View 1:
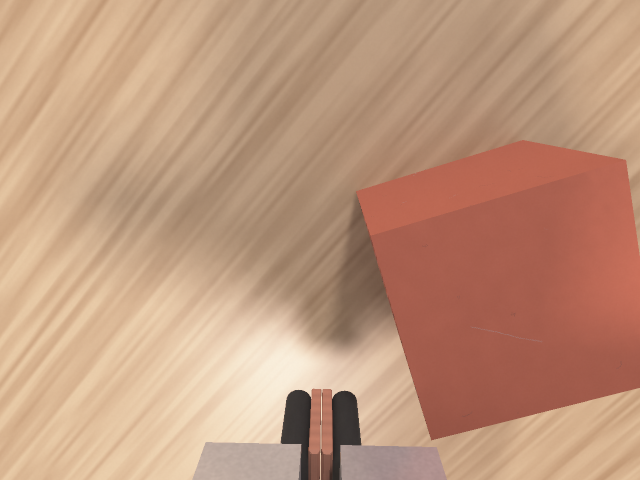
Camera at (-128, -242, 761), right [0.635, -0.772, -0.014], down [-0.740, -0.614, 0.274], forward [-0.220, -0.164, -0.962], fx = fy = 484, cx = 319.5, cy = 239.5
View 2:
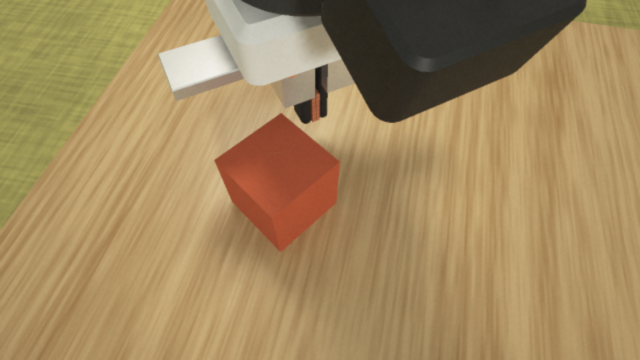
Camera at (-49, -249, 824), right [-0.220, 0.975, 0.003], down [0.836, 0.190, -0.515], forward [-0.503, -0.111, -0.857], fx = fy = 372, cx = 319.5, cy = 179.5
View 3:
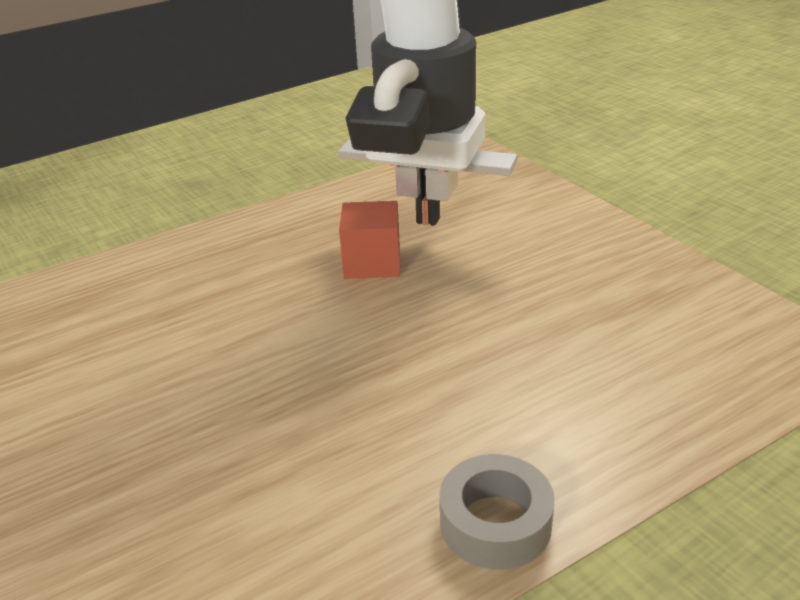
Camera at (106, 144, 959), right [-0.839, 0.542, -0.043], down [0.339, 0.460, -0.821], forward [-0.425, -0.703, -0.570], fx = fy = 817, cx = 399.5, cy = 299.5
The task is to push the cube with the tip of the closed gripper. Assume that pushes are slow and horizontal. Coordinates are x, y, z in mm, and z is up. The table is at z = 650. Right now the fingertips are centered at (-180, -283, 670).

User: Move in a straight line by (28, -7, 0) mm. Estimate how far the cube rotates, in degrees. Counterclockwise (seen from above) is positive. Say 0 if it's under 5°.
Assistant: 14
